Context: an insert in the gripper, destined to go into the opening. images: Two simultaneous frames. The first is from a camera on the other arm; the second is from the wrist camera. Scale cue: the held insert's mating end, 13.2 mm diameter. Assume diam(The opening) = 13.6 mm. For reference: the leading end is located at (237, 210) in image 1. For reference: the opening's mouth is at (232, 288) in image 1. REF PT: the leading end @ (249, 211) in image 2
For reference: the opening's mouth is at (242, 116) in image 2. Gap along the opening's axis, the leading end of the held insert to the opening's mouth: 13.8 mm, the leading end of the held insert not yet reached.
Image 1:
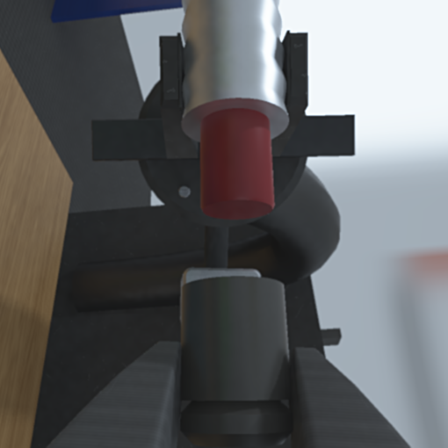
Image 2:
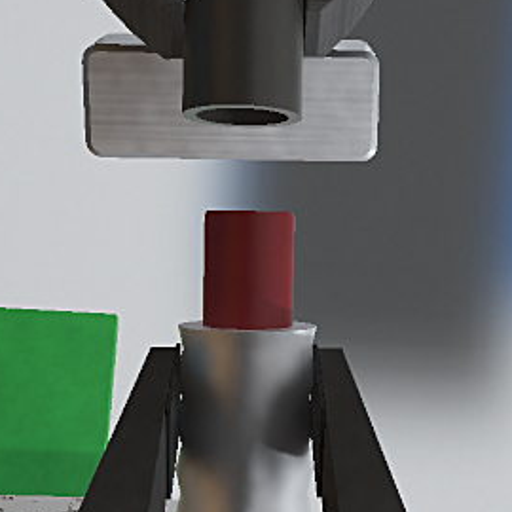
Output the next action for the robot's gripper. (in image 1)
Swing the insert's tail end 5° farther from the camera, pivoting on its leading end. Shift the insert 1.4 mm left and 1.4 mm farther from the camera. Then slide it straight in.
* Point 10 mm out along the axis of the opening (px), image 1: (230, 233)
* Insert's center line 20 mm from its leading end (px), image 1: (234, 110)
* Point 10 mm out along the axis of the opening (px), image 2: (241, 184)
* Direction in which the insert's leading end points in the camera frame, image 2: [0.02, -1.00, -0.02]
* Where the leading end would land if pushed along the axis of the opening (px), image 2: (251, 119)
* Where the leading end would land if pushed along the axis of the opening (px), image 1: (240, 286)

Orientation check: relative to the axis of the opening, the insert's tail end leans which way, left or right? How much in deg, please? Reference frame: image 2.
0°
